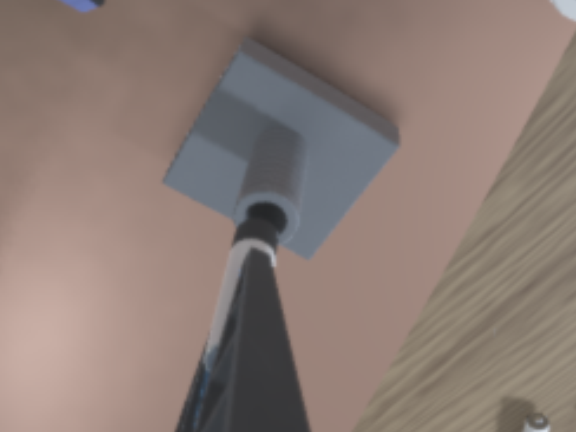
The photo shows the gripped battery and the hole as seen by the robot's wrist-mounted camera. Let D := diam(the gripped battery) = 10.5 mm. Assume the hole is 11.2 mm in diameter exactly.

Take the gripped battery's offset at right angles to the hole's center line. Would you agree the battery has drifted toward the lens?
Yes
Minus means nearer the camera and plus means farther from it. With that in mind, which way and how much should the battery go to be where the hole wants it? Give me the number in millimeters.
+2.2 mm
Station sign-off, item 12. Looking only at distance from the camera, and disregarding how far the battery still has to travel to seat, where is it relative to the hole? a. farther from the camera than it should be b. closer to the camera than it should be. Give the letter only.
b
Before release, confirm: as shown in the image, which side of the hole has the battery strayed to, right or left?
Left
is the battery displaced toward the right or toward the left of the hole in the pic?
toward the left
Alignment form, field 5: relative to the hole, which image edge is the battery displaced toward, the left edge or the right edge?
Left edge
